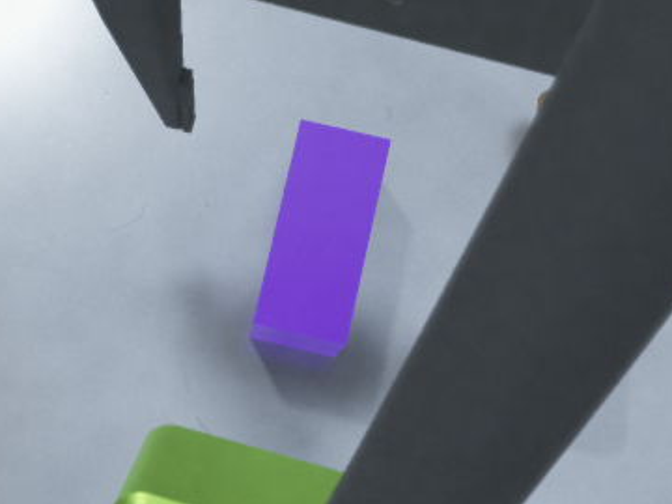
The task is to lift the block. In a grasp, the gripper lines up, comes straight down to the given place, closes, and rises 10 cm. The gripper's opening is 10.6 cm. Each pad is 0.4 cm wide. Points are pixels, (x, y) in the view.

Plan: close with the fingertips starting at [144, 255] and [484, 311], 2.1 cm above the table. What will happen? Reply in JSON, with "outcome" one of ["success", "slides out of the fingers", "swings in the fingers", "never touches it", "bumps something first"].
{"outcome": "success"}
